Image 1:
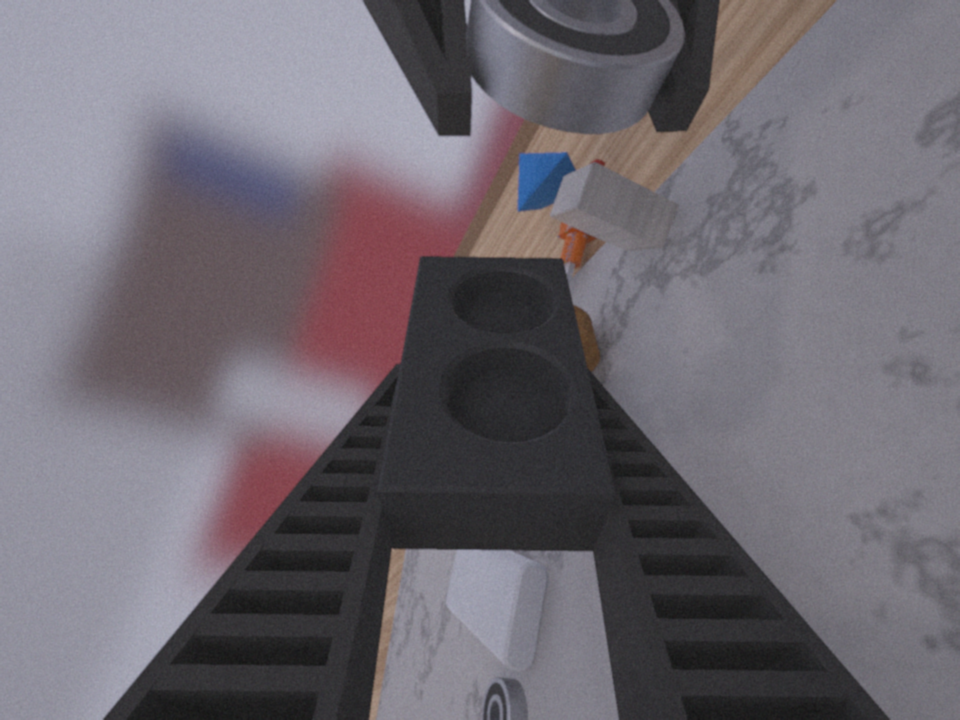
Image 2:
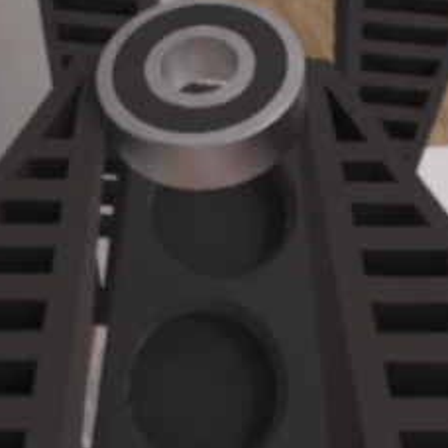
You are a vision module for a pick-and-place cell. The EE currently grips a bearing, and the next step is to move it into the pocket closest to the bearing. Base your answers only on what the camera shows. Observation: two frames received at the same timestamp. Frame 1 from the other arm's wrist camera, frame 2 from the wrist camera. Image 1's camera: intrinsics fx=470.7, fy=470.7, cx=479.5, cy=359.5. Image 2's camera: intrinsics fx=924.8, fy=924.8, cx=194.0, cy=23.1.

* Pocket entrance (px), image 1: (507, 387)
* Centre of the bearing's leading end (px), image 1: (560, 69)
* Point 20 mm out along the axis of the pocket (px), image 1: (513, 314)
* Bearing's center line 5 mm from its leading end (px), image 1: (572, 29)
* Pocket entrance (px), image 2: (220, 203)
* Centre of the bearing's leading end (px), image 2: (206, 107)
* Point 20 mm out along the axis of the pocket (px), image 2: (225, 169)
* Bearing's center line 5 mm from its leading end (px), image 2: (202, 81)
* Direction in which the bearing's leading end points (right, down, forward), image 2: [0.11, 0.71, 0.69]
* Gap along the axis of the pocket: 5.9 cm
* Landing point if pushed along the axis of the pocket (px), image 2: (195, 225)
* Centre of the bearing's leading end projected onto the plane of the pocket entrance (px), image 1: (526, 371)

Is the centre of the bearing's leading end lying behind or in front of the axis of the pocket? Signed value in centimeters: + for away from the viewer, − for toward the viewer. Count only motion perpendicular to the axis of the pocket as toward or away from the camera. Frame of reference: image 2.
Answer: -0.5

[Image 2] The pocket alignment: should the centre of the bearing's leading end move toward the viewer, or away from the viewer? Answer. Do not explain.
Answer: Away

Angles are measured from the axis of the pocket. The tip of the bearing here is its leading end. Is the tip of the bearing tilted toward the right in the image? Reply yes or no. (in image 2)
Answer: yes

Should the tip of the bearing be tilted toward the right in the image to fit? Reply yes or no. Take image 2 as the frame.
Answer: no

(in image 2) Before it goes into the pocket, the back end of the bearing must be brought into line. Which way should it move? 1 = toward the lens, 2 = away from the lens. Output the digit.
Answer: 1

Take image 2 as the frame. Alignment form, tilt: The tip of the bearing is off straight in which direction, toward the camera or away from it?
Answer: The tip is off straight by 17.3° toward the camera.

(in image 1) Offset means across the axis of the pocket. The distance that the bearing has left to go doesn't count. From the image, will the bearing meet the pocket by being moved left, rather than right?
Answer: Yes

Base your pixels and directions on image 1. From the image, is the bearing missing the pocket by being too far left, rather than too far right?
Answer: No
